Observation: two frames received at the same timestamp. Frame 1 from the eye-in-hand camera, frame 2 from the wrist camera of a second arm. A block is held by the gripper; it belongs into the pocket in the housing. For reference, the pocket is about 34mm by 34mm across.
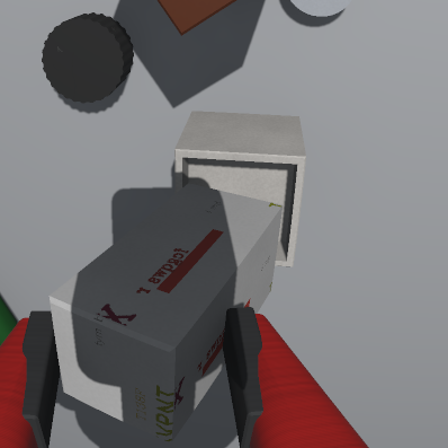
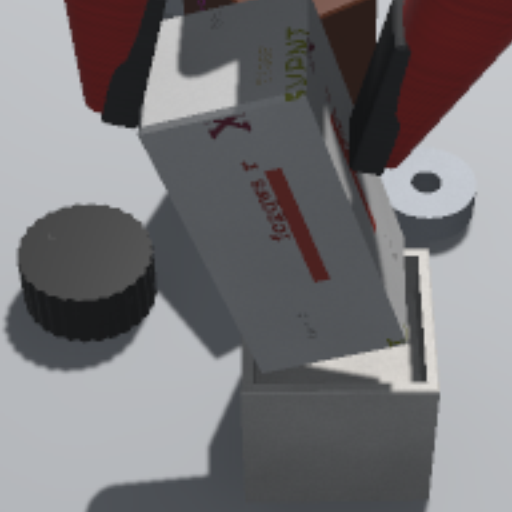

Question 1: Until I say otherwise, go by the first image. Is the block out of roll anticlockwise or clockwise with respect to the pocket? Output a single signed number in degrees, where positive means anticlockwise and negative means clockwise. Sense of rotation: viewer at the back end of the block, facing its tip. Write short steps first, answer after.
Across its tip, its midline runs from (190, 225) to (275, 247)
Matched to the pocket, that would run from (190, 226) to (275, 247)
So it's rolled about 1° clockwise
=> -1
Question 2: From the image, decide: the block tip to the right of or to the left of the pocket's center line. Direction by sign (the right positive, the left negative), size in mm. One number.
-0.6
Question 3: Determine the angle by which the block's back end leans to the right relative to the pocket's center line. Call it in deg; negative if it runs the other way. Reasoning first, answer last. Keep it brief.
Tip at (231, 236)
50 mm back along its center line: (145, 336)
If it were straight, that would be at (212, 357)
The difference has a component of 70.6 px to the left
At about 4.56 px/mm, that's 70.6 / 4.56 = 15.5 mm
Its back end leans asin(15.5 / 50) = 18° that way, so its tip points to the right
=> -18
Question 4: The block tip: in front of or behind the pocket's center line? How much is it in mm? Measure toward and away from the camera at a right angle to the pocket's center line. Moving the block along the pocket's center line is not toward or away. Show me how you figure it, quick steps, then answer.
The first image: tip at (231, 236), pocket at (237, 211)
The second image: tip at (335, 306), pocket at (338, 317)
Let g be the gap along the axis, d the offset away from the first image's camera, and s the offset to the right in the first image
s ≈ -0.6 mm
In the first image it looks 7.5 mm out along the axis: 0.49 g + 0.87 d = 7.5
In the second image it looks 2.2 mm out along the axis: 0.66 g - 0.75 d - 0.02 s = 2.2
Solving: g = 8.0 mm, d = 4.1 mm
=> behind, 4.1 mm
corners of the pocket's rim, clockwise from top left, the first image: (182, 157), (297, 164), (286, 261), (182, 253)
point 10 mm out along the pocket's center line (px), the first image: (234, 228)
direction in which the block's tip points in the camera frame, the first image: [0.51, -0.32, 0.80]
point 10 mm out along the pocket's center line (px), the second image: (339, 284)
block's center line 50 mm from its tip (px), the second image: (251, 118)
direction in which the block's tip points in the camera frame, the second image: [0.24, 0.61, 0.75]
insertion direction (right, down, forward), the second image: [-0.07, 0.62, 0.78]
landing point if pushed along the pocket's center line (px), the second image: (334, 332)
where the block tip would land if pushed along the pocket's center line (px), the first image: (233, 222)
